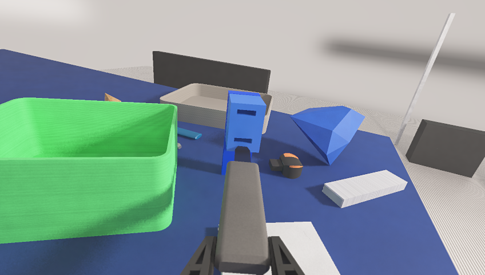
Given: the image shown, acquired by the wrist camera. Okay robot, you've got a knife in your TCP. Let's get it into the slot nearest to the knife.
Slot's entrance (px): [243, 140]
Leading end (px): [242, 146]
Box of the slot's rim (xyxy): [233, 137, 252, 143]
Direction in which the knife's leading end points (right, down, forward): [0.00, -0.38, 0.92]
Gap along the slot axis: 0.6 mm
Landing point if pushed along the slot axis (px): [242, 146]
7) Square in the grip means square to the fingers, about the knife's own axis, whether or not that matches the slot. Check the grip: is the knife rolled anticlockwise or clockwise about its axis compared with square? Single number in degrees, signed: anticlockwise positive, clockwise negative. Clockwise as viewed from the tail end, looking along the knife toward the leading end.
-6
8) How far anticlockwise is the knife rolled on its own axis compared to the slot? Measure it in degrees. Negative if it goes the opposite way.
0
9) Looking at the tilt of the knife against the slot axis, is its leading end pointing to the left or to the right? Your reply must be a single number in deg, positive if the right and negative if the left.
5
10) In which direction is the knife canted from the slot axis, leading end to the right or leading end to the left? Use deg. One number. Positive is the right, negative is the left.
5
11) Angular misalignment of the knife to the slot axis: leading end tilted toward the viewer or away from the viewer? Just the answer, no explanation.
Away
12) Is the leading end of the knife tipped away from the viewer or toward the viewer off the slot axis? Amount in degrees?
Away, 4°
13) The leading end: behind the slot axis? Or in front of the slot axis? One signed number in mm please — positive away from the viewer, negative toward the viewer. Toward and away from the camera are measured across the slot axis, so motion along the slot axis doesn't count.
5.1
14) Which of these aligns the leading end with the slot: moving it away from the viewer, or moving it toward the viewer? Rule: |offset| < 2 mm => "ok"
Toward
